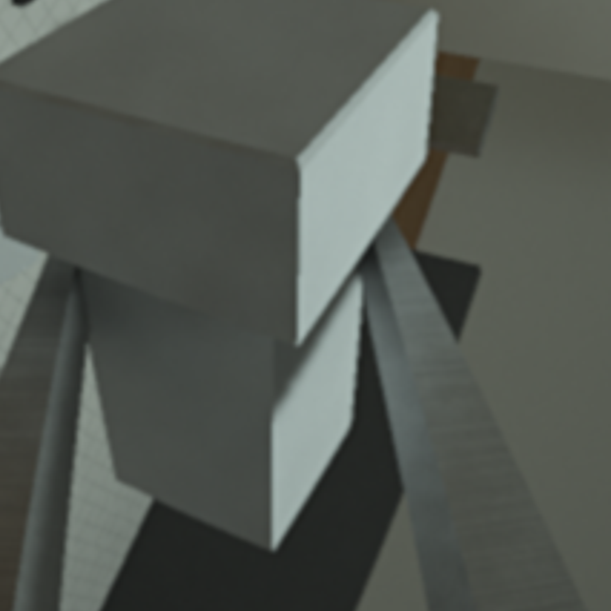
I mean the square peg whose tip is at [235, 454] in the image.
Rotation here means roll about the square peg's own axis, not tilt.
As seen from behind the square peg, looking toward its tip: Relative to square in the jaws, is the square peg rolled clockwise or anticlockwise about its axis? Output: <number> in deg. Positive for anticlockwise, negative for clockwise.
-31

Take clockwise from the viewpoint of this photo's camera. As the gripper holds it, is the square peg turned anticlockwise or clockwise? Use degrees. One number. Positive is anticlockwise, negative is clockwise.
-31

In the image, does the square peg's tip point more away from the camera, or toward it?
Away
